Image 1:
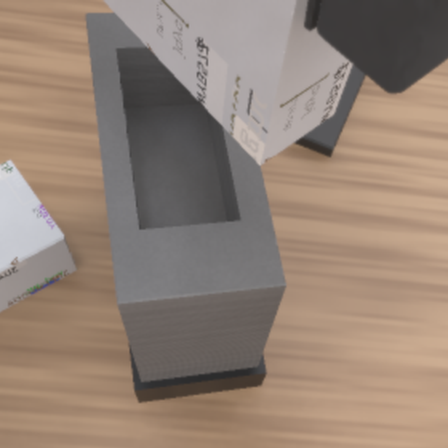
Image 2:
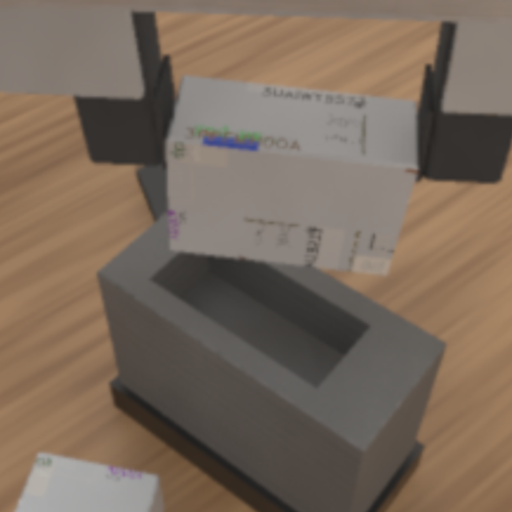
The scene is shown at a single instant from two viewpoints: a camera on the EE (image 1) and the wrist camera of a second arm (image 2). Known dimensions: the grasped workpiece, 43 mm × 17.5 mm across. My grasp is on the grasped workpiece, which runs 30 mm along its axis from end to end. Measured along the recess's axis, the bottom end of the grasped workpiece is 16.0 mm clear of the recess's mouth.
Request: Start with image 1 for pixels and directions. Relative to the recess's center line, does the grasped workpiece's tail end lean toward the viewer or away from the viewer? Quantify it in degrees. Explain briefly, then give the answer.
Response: If it were straight, the grasped workpiece would be seen about 50° from end-on
It's seen about 47° from end-on
Its tail end leans 50 - 47 = 3° toward the viewer, so its lower end points away from the viewer
So: toward, 3°

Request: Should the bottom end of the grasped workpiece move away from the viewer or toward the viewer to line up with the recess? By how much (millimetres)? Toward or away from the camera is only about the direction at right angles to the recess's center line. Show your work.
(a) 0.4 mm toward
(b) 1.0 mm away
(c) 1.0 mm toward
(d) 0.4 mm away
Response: Image 1: lower end at [215, 57], recess at [175, 130]
Image 2: lower end at [281, 231], recess at [257, 302]
Let g be the gap along the axis, d the offset away from image 1's camera, and s the offset to the right in image 1
s ≈ 7.5 mm
In image 1 it looks 11.6 mm out along the axis: 0.69 g + 0.72 d - 0.03 s = 11.6
In image 2 it looks 4.6 mm across the axis (right is positive): -0.7 d + 0.71 s = 4.6
Solving: g = 16.1 mm, d = 1.0 mm
So: c

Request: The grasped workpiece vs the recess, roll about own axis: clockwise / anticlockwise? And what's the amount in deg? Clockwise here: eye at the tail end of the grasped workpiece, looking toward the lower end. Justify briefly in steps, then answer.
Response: Across its lower end, its midline runs from [179, 79] to [250, 36]
Matched to the recess, that would run from [168, 58] to [261, 55]
So it's rolled about 32° anticlockwise
So: anticlockwise, 32°

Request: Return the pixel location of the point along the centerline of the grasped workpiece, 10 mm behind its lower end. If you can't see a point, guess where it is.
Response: [219, 2]

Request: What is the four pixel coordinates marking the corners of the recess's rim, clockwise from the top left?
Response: [115, 48], [206, 44], [241, 220], [139, 229]

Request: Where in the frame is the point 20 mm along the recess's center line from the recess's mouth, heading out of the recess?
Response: [171, 37]

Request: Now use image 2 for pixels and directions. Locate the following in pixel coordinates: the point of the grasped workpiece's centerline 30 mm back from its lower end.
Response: [295, 119]

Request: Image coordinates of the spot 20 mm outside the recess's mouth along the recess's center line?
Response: [258, 239]

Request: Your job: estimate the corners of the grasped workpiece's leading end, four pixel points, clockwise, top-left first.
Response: [185, 190], [384, 213], [383, 274], [173, 250]

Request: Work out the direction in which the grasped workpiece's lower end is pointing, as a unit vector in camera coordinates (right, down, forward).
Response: [-0.05, 0.61, 0.79]

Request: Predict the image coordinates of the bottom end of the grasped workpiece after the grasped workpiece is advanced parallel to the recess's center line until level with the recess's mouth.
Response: [279, 280]

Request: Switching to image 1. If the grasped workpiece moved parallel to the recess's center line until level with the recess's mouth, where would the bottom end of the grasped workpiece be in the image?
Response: [212, 128]

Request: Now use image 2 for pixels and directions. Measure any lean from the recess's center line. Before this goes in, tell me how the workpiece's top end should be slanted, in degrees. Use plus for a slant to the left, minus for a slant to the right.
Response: +3°
